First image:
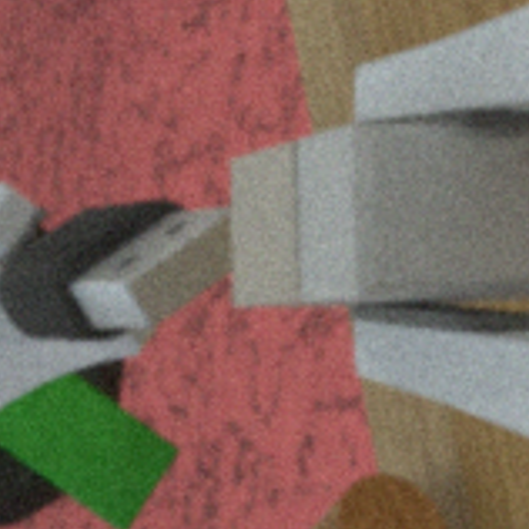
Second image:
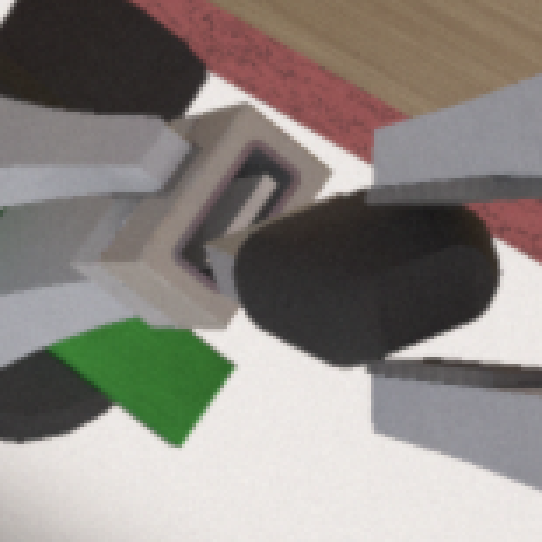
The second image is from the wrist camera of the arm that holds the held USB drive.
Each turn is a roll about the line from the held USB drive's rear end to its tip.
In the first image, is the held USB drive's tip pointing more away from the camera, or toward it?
Toward
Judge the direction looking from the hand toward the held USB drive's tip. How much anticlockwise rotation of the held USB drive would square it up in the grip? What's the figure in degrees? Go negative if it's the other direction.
-21
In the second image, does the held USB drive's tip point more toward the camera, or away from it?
Away
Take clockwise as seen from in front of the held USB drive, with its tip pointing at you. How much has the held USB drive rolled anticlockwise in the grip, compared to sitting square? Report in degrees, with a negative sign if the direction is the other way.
-21
